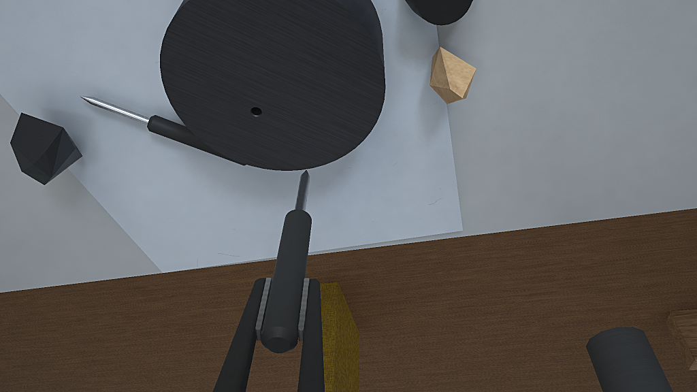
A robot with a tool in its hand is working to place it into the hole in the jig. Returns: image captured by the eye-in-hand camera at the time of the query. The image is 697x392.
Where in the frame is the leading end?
(306, 170)
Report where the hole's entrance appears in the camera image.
(256, 112)
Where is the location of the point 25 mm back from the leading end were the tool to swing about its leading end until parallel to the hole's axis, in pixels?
(301, 210)
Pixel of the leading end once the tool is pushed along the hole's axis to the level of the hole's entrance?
(311, 124)
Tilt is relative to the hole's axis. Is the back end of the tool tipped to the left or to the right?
left
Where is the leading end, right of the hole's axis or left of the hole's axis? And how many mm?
28.7 mm right
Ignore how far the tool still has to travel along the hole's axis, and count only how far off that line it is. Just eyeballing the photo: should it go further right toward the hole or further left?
It should go further left.
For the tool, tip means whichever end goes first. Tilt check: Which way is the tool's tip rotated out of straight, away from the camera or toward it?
The tip is rotated 14° away from the camera.
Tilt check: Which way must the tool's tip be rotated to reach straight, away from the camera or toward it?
The tip must be rotated 14° toward the camera.
